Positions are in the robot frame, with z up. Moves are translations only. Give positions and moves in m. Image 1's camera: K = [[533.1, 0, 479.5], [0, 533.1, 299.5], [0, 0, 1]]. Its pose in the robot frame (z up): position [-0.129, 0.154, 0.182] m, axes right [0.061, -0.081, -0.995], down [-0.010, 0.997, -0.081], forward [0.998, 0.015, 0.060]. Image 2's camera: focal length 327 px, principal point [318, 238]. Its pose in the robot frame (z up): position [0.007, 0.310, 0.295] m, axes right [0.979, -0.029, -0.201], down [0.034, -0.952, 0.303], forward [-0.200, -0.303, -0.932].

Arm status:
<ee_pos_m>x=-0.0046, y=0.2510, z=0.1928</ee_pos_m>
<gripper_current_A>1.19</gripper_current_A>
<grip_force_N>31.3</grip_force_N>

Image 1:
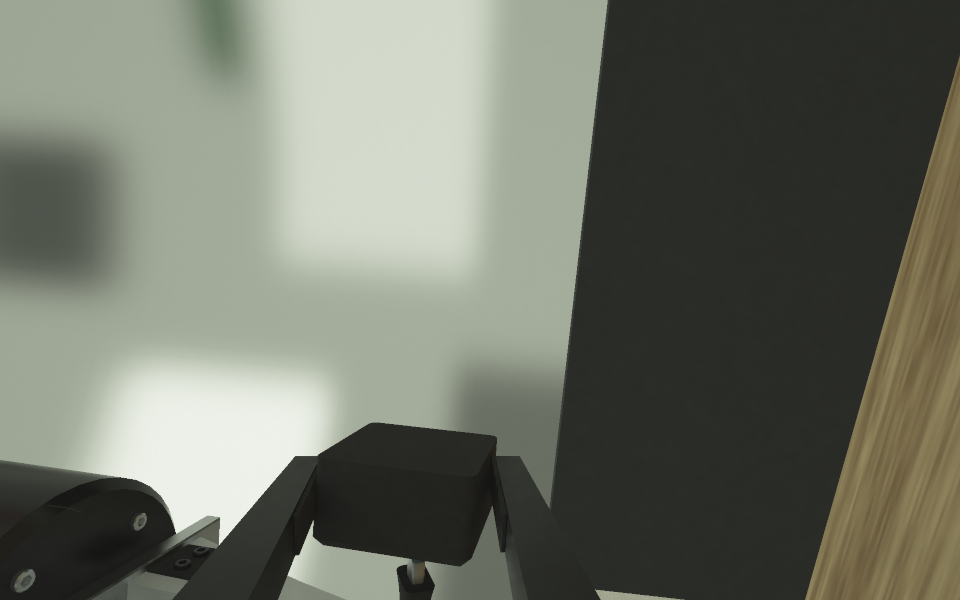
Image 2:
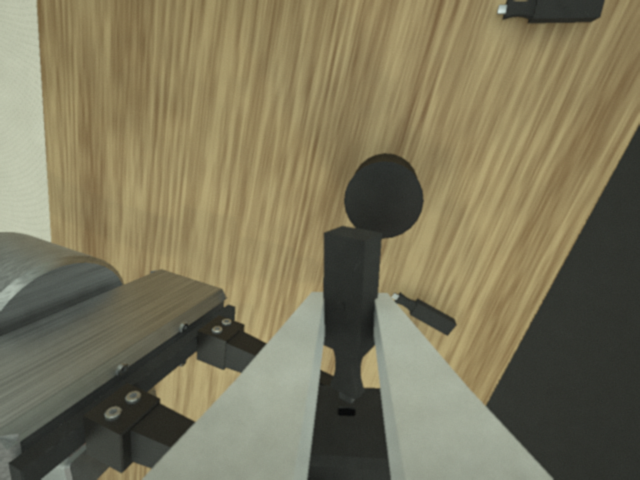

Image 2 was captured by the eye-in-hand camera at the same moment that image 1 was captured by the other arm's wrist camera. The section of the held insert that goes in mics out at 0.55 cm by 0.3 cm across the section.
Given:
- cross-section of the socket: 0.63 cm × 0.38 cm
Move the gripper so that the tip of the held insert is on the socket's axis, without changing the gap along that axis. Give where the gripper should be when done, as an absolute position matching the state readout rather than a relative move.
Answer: x=-0.0047, y=0.2510, z=0.1926
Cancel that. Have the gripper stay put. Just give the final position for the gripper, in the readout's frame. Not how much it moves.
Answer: x=-0.0046, y=0.2510, z=0.1928
